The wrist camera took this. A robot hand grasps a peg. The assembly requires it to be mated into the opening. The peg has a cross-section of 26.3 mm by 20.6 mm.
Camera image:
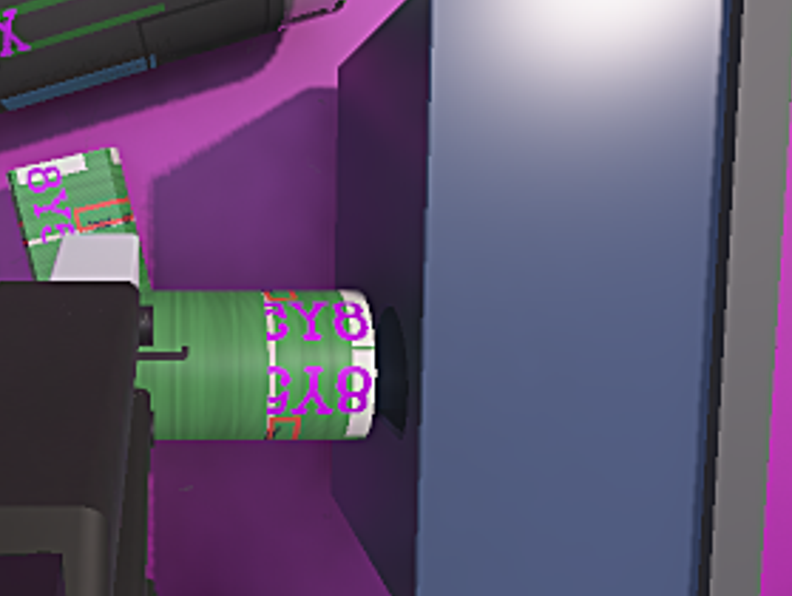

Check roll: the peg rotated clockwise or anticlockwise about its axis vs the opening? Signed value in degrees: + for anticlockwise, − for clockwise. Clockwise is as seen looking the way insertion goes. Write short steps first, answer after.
Across its tip, its midline runs from [350, 411] to [364, 315]
Matched to the opening, that would run from [355, 423] to [358, 307]
So it's rolled about 26° clockwise
Answer: -26
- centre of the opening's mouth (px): [385, 379]
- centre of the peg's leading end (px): [357, 365]
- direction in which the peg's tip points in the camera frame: [1.00, 0.00, 0.03]
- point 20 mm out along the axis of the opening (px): [275, 380]
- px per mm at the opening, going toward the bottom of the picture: 5.6
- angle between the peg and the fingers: 90°
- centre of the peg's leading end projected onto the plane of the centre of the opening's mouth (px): [392, 365]
